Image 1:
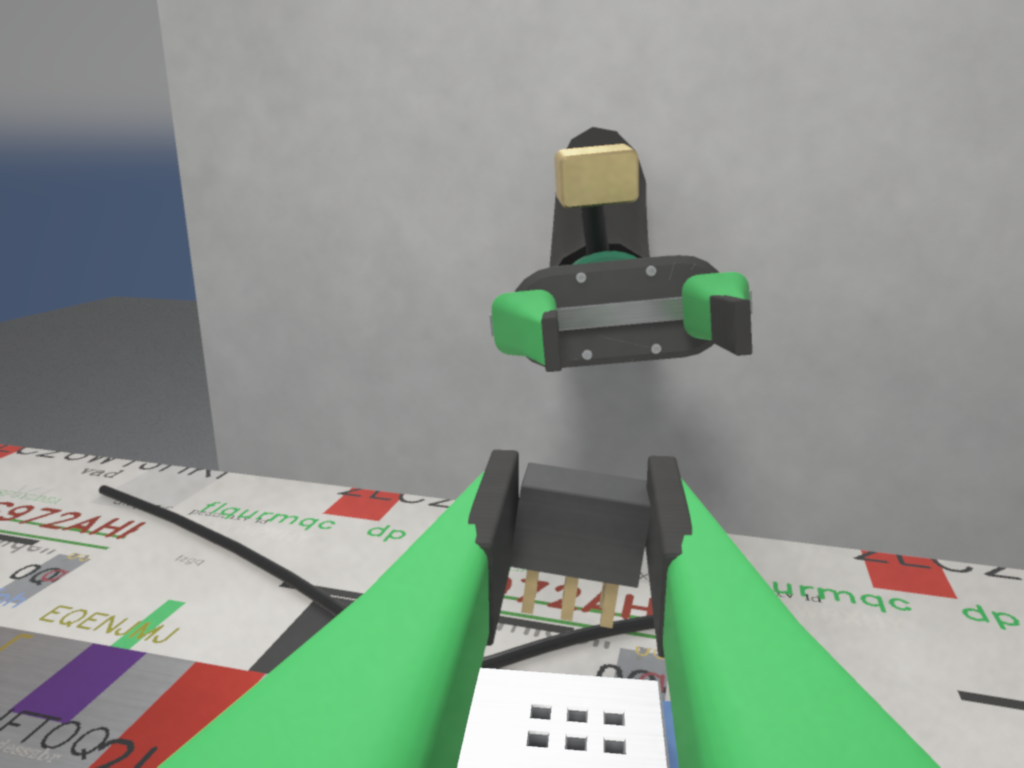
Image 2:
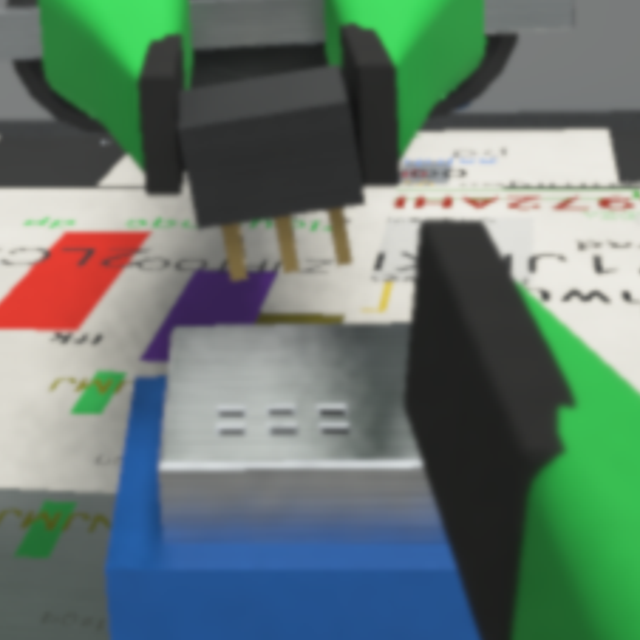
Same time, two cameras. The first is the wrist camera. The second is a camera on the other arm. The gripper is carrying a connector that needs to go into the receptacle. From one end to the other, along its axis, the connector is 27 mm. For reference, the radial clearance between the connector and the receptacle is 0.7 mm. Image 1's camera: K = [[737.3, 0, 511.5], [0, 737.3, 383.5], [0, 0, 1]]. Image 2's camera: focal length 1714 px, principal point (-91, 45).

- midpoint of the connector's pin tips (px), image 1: (567, 608)
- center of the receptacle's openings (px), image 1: (576, 728)
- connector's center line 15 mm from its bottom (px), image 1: (577, 540)
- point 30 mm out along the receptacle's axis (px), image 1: (579, 606)
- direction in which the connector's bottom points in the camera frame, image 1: [-0.13, 0.98, 0.17]
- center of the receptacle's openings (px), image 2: (282, 419)
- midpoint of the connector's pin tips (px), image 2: (290, 258)
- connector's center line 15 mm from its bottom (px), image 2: (273, 169)
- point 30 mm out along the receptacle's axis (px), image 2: (271, 238)
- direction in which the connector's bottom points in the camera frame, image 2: [0.22, 0.94, 0.26]
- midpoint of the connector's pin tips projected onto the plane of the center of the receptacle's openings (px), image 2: (299, 426)
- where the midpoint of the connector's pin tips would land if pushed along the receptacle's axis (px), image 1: (565, 717)
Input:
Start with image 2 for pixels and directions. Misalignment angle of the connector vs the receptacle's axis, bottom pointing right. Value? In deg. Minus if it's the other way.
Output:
7
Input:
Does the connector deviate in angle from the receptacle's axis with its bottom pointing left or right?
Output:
right
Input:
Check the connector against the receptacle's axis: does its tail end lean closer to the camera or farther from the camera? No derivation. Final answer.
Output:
closer
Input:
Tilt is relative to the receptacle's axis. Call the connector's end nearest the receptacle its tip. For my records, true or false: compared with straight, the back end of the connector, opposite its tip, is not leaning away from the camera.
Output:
True
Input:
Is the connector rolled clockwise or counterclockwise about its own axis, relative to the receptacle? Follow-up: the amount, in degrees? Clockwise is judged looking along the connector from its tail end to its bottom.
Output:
0°
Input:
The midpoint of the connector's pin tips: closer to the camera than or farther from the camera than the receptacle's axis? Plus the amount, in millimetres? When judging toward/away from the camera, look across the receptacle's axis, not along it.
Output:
2.7 mm closer
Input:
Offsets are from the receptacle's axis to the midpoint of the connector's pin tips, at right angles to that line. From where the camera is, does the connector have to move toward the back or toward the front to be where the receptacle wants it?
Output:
back
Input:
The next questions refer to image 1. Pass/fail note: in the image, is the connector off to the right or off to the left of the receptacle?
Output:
Off to the left
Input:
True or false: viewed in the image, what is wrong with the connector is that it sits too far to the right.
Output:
False
